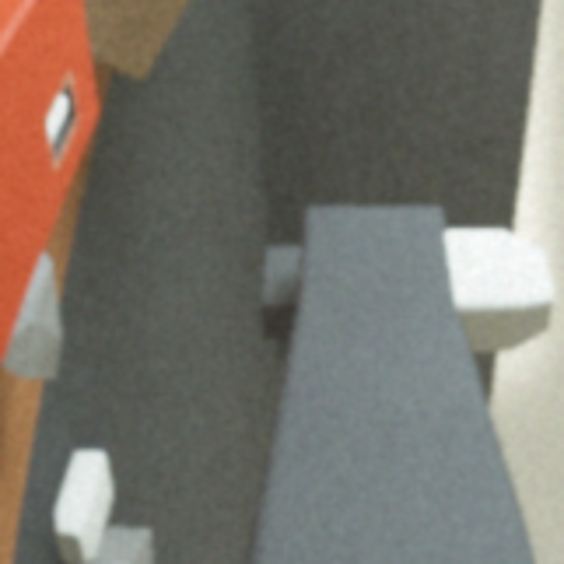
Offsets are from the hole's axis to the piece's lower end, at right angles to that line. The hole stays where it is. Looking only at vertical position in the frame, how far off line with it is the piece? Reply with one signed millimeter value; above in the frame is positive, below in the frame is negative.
-26.7 mm

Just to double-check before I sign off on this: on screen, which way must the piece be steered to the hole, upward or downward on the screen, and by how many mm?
Upward, 26.7 mm

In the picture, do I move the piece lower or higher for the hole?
Move it higher in the picture.
